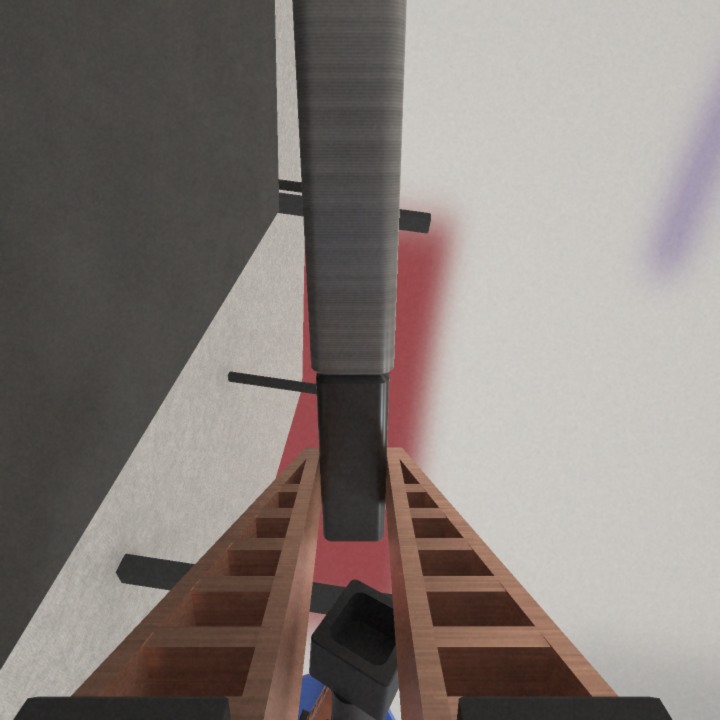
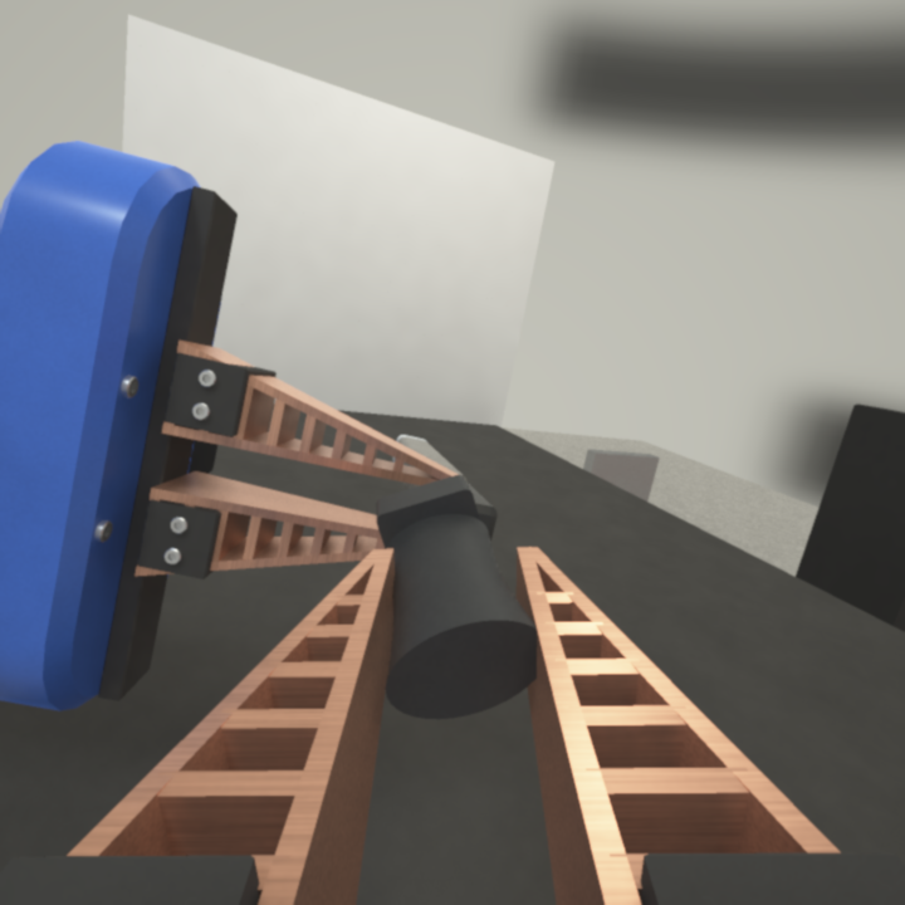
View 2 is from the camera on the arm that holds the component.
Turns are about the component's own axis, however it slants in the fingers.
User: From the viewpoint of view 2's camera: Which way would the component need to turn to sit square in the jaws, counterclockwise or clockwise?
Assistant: Clockwise
